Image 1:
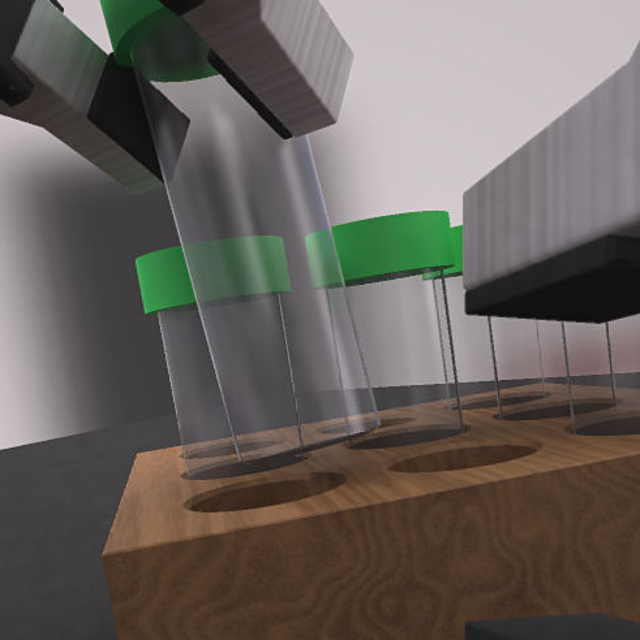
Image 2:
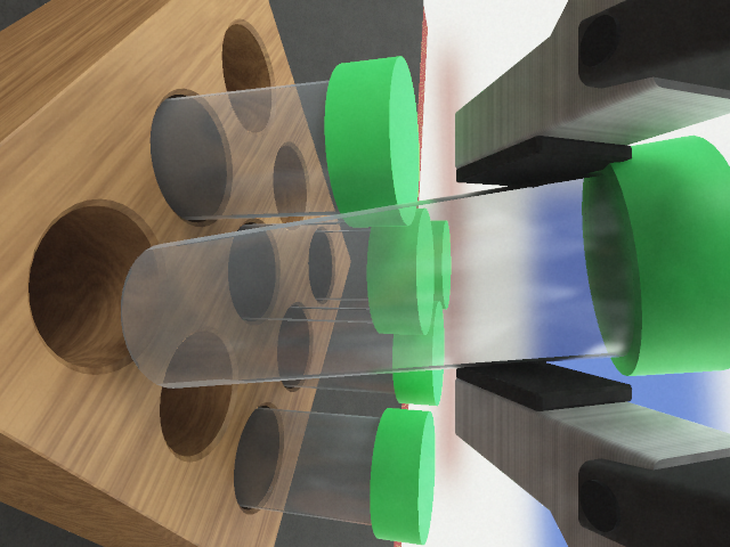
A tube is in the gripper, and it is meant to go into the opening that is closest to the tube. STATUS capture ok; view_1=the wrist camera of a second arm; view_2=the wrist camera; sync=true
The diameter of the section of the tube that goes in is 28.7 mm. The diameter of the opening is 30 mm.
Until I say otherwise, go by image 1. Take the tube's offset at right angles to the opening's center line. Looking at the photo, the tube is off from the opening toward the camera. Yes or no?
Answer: No

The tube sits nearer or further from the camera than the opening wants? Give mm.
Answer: Further, 2.7 mm.

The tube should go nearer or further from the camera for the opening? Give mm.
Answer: Nearer, 2.7 mm.

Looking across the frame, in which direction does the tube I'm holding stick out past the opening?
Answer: To the right.

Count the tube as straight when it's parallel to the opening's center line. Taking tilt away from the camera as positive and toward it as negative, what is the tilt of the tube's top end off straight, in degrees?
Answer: +5°

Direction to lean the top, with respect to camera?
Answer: Toward the camera.

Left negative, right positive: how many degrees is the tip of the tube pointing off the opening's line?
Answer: 5°
